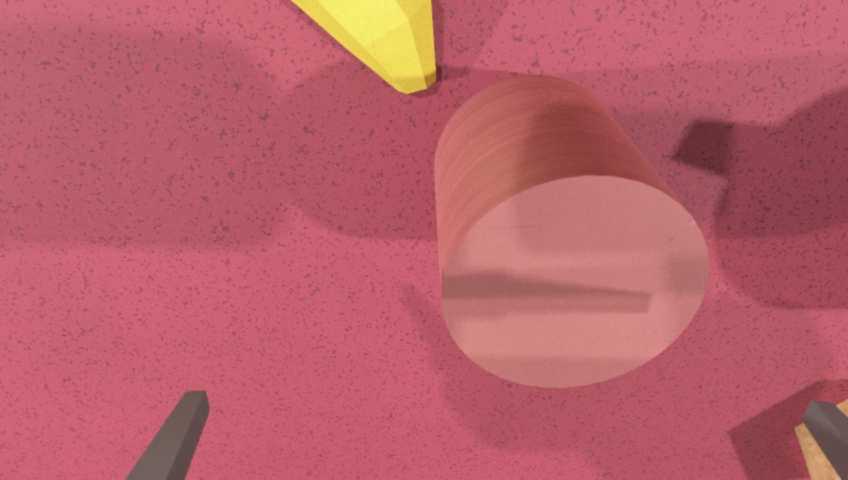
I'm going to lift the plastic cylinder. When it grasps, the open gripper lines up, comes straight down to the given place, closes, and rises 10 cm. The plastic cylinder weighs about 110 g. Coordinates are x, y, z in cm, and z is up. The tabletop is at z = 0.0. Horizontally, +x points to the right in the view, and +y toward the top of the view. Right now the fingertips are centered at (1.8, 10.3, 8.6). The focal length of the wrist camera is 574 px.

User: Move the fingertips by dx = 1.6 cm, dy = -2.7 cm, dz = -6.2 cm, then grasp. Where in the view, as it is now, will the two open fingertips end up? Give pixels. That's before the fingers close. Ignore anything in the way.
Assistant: (356, 294) and (703, 302)

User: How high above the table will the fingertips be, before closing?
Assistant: 2.3 cm

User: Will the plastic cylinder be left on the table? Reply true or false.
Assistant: true

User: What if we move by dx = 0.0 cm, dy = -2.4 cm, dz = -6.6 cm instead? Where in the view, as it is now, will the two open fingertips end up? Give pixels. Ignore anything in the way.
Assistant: (298, 276) and (643, 284)

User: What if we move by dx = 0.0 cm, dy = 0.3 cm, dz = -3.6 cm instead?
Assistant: (258, 255) and (714, 265)

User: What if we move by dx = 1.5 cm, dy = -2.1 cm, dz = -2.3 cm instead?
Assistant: (331, 385) and (779, 393)

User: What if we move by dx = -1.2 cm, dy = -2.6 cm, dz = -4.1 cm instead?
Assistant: (231, 345) and (625, 353)

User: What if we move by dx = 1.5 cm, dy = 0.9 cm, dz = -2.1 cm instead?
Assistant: (318, 274) and (839, 286)

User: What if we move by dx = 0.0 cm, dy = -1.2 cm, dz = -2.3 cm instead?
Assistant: (254, 355) and (723, 364)
